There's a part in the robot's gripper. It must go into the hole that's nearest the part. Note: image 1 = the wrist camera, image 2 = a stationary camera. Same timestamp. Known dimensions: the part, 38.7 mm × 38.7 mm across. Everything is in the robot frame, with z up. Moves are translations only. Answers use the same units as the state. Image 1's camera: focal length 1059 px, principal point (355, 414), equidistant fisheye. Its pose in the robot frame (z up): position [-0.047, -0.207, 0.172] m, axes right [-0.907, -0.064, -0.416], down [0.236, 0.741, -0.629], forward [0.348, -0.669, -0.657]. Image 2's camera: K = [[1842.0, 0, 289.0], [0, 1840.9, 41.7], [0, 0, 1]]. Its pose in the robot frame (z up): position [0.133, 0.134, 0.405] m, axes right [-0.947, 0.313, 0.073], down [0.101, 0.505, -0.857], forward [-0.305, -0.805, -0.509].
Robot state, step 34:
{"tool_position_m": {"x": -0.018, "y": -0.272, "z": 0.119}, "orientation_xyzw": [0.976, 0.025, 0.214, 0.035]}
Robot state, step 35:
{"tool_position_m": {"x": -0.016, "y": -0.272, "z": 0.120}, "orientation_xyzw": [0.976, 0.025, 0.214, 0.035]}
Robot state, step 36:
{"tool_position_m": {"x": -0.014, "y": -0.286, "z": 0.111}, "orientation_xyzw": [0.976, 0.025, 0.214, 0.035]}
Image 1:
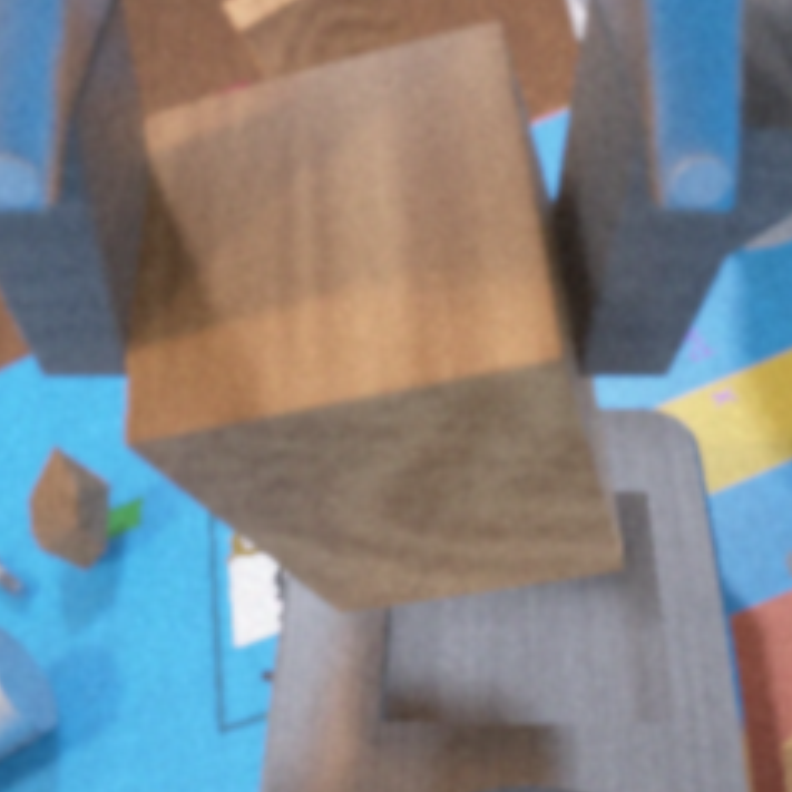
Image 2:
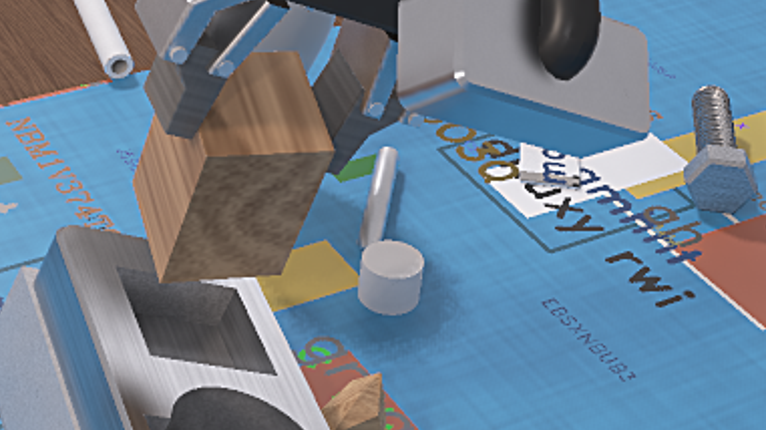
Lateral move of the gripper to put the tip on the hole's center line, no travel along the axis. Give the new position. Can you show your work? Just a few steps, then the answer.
Now at {"x": -0.014, "y": -0.286, "z": 0.111}
Move by {"x": -0.010, "y": 0.002, "z": -0.004}
x: -0.014 - 0.010 = -0.024
y: -0.286 + 0.002 = -0.284
z: 0.111 - 0.004 = 0.107
Answer: {"x": -0.024, "y": -0.284, "z": 0.107}

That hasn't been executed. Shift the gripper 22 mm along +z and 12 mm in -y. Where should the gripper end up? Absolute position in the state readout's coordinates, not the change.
{"x": -0.014, "y": -0.298, "z": 0.133}

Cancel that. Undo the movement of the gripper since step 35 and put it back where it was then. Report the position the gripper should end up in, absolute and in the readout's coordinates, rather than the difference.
{"x": -0.016, "y": -0.272, "z": 0.120}
